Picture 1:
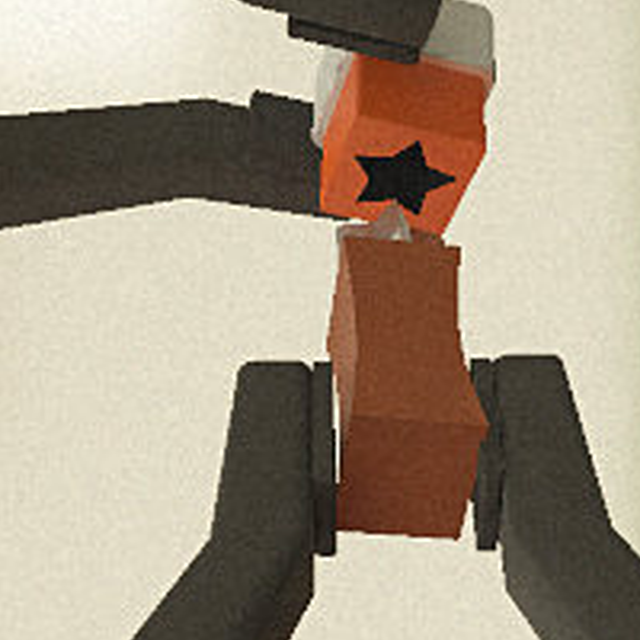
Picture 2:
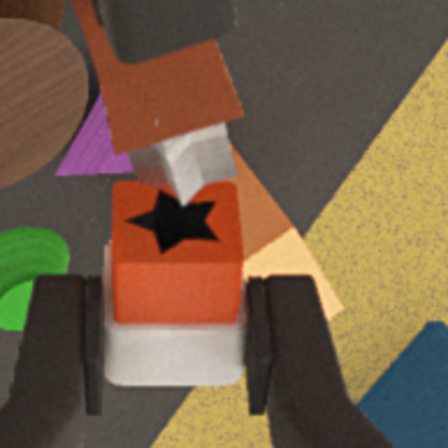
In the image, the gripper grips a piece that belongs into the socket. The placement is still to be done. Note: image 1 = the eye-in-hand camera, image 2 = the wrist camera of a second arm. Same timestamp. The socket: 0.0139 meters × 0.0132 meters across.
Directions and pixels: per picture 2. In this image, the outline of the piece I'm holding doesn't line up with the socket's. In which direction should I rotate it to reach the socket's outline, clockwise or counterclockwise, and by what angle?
Clockwise, 8°.
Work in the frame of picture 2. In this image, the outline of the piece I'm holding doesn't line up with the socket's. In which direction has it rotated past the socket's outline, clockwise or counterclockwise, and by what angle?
Counterclockwise, 8°.
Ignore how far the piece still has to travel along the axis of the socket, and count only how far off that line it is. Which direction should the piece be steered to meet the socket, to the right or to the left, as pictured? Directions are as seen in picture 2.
It should be steered to the left.
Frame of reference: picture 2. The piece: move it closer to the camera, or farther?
Farther
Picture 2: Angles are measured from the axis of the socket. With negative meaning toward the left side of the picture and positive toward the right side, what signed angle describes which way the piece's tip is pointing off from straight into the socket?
+15°
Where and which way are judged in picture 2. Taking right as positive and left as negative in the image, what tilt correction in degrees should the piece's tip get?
-15°
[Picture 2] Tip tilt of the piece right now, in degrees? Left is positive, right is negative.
-15°
